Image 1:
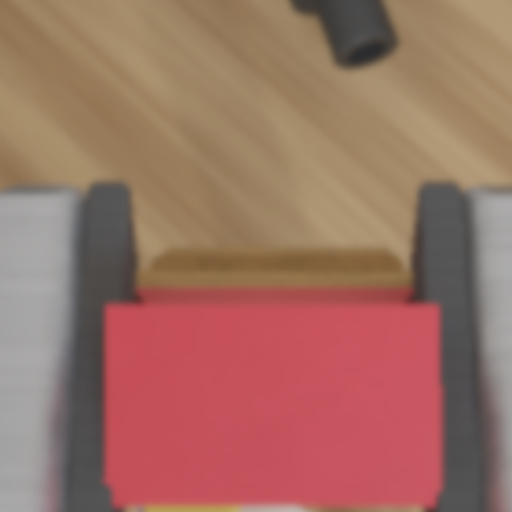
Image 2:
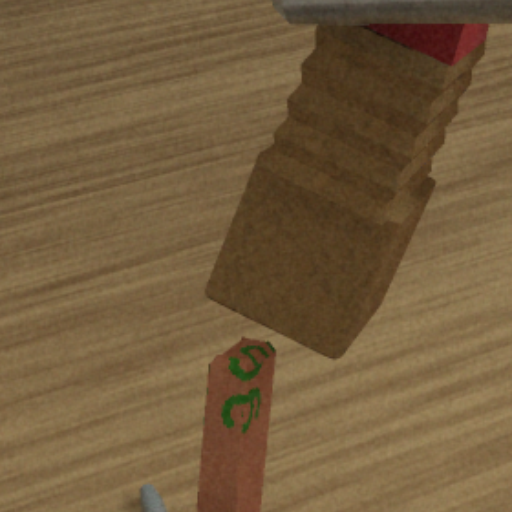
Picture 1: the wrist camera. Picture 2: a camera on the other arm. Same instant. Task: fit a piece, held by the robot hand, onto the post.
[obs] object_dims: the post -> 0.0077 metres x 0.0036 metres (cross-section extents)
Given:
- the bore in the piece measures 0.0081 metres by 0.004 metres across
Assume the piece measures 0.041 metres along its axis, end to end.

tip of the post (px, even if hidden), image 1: [223, 303]
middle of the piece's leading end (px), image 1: [278, 335]
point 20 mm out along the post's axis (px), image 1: [235, 228]
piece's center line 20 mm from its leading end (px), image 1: [276, 363]
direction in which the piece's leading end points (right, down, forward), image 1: [0.01, 0.15, 0.99]
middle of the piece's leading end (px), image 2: [296, 300]
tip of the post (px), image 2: [244, 348]
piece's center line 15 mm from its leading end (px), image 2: [363, 144]
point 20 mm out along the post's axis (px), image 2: [266, 111]
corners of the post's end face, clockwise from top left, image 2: [215, 355], [242, 336], [271, 341], [246, 361]
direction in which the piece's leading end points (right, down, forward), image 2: [-0.38, 0.84, 0.39]
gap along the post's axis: 3.8 mm
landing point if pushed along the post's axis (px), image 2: [291, 343]
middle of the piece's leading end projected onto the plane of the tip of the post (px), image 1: [275, 347]

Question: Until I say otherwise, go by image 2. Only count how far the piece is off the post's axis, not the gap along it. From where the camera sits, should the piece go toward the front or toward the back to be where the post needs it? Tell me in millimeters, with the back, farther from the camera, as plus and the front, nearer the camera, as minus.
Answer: -2.9 mm

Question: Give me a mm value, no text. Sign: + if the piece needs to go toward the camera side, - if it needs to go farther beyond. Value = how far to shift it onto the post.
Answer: 2.9

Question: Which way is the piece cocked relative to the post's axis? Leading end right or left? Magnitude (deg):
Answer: 16° left

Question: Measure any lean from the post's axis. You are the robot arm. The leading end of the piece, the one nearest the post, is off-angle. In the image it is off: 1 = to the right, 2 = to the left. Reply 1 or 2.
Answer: 2

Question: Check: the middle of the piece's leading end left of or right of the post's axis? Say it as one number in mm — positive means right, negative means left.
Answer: 4.0

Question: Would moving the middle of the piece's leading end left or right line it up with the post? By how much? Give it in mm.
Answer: 4.0 mm left

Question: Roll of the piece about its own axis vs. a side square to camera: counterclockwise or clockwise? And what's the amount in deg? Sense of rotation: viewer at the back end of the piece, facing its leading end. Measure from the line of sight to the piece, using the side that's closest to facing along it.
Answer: 8° clockwise

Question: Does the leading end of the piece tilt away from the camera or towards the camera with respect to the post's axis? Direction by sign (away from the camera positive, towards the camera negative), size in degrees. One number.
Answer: 9

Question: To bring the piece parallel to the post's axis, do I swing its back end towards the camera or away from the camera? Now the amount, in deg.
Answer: 9° away

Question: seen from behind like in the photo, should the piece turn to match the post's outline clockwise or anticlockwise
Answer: clockwise

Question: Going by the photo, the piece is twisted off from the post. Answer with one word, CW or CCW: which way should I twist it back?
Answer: CW
